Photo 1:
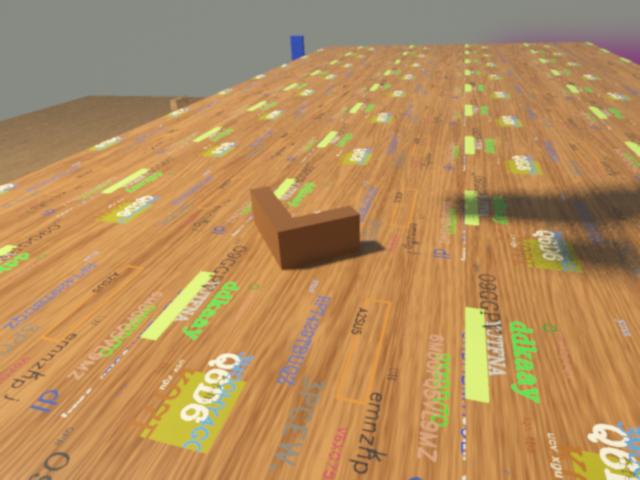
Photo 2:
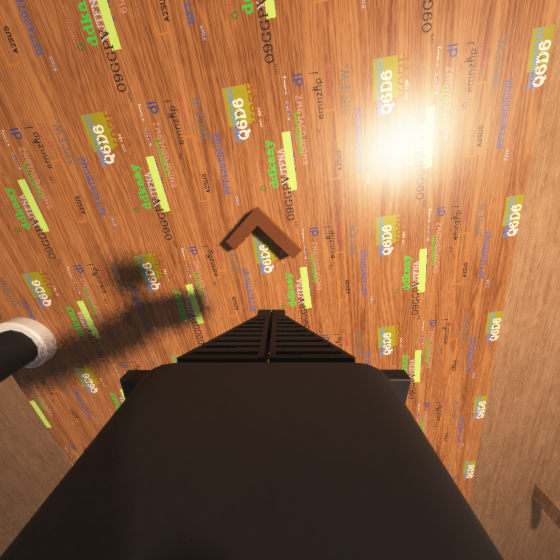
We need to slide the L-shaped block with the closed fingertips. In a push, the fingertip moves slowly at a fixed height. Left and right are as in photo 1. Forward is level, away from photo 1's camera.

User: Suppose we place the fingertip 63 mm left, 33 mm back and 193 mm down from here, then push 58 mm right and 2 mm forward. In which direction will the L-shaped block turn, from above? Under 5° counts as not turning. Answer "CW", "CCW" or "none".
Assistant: CW
